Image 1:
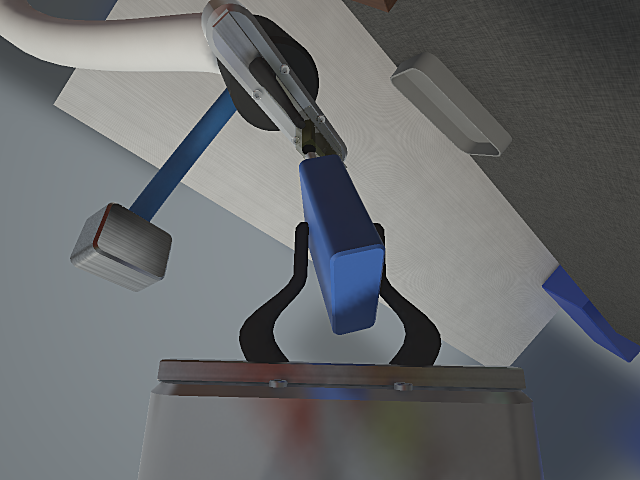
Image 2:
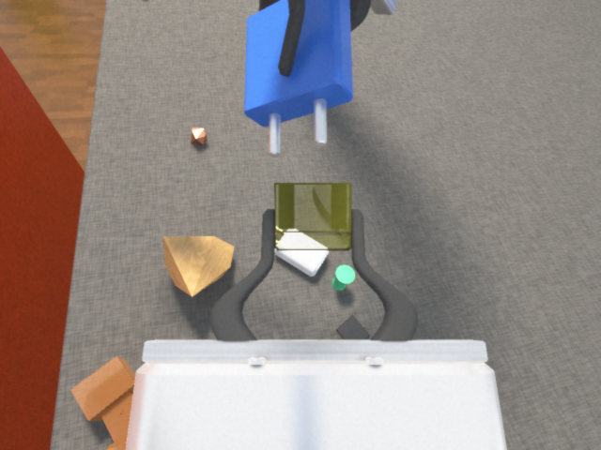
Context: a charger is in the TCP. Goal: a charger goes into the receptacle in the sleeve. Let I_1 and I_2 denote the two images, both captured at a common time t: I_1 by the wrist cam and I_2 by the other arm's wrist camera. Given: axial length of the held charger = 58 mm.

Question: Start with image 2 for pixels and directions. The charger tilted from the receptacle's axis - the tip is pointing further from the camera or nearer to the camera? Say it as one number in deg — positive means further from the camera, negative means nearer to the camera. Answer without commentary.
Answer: -13
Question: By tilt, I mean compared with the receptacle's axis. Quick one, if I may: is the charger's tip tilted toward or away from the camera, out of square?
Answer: Toward
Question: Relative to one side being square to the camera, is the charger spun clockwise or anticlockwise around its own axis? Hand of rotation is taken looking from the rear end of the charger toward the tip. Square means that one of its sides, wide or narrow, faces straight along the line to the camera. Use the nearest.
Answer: Clockwise
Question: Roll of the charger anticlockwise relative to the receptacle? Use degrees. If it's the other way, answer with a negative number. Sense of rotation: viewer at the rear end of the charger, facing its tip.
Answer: -30
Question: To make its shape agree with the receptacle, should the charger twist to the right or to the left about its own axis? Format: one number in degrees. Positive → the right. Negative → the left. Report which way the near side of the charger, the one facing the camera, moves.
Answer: 30
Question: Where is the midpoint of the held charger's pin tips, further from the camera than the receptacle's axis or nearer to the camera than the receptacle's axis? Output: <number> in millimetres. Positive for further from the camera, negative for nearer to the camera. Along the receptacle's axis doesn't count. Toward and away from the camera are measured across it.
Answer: -1.4
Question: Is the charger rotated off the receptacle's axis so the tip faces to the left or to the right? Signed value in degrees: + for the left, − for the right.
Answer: 0
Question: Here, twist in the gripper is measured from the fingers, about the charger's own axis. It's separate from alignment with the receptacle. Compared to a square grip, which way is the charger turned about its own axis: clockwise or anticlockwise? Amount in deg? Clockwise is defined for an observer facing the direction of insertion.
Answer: Anticlockwise, 3°
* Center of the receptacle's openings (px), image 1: (321, 165)
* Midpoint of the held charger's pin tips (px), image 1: (312, 177)
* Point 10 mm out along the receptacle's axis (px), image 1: (322, 181)
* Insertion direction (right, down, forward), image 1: [-0.04, -0.80, 0.59]
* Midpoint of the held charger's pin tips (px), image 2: (296, 150)
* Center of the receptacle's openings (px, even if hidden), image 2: (312, 183)
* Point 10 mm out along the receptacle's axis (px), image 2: (312, 155)
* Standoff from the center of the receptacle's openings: 11.7 mm
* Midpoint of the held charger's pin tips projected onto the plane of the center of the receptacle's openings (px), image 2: (296, 183)
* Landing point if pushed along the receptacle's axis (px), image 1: (311, 157)
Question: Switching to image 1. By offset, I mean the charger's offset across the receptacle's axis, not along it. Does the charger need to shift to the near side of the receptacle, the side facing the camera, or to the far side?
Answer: far
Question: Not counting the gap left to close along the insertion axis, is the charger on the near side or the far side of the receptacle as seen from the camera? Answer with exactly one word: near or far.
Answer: near
